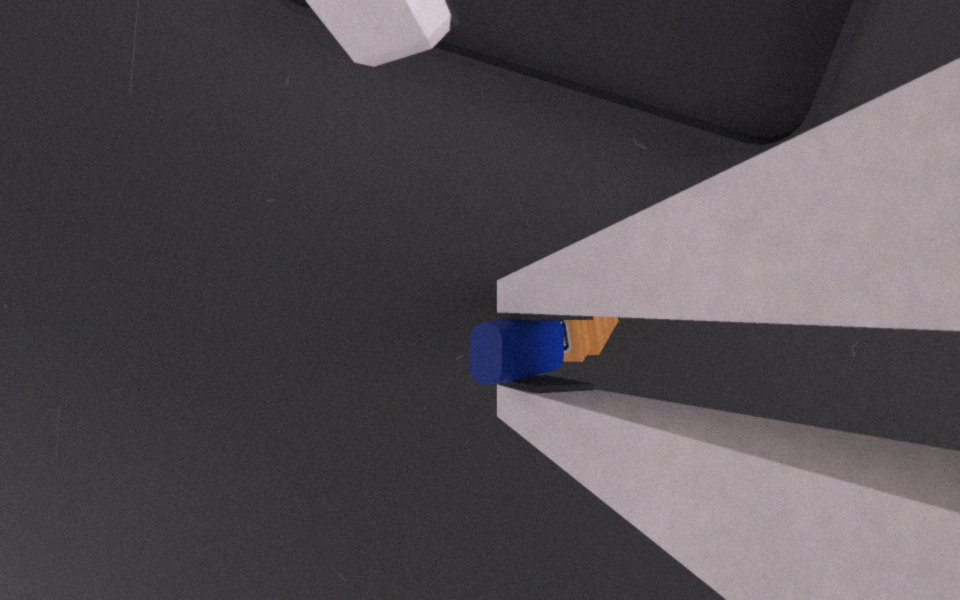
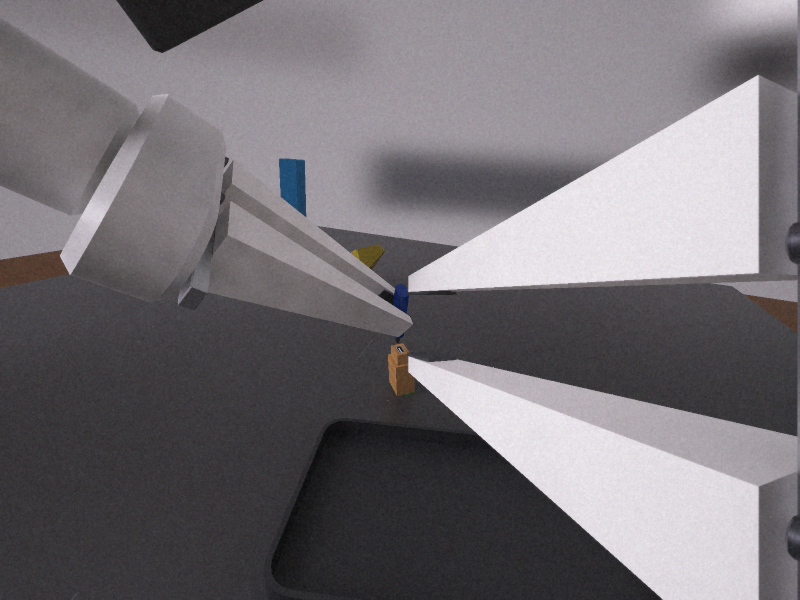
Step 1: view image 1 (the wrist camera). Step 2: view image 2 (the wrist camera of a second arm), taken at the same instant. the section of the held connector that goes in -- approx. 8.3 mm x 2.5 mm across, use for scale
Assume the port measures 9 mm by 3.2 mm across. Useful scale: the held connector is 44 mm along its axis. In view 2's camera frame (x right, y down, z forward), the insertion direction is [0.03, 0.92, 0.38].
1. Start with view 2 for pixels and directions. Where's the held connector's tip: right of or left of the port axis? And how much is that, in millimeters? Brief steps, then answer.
Tip at [396, 338], port at [400, 349]
Gap along the axis ≈ 10.6 mm
Pushed straight in, it lands at [397, 351]
Its miss has a component of 3.2 px left
Scale that way ≈ 1.42 px/mm
Offset = 3.2 / 1.42 = 2.3 mm
Answer: left, 2.3 mm

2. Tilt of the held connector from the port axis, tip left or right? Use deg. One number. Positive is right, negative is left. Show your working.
Tip at [396, 338]
30 mm back along its center line: [400, 307]
If it were straight, that would be at [394, 298]
The difference has a component of 4.9 px right
At about 1.54 px/mm, that's 4.9 / 1.54 = 3.2 mm
Its tail end leans asin(3.2 / 30) = 6° that way, so its tip points left
Answer: -6

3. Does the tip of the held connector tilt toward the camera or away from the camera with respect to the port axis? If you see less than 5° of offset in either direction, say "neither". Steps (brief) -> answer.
If it were straight, the held connector would be seen about 62° from end-on
It's seen about 41° from end-on
Its tail end leans 62 - 41 = 21° toward the camera, so its tip points away from the camera
Answer: away

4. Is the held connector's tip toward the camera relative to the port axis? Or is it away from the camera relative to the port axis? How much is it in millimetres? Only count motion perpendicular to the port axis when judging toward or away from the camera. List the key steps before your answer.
View 2: tip at [396, 338], port at [400, 349]
View 1: tip at [559, 342], port at [561, 335]
Let g be the gap along the axis, d the offset away from view 2's camera, and s the offset to the right in view 2
s ≈ -2.3 mm
In view 2 it looks 7.5 mm out along the axis: 0.87 g + 0.5 d = 7.5
In view 1 it looks 1.7 mm out along the axis: 0.5 g + 0.79 d + 0.35 s = 1.7
Solving: g = 10.7 mm, d = -3.6 mm
Answer: toward, 3.6 mm
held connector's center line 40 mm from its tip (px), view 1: [494, 352]
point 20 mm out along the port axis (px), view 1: [537, 368]
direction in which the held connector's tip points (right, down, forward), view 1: [0.42, 0.00, 0.91]
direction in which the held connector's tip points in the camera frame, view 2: [-0.08, 0.73, 0.68]
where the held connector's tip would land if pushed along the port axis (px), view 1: [571, 325]

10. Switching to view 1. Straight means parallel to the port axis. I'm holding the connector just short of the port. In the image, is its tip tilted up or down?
Down
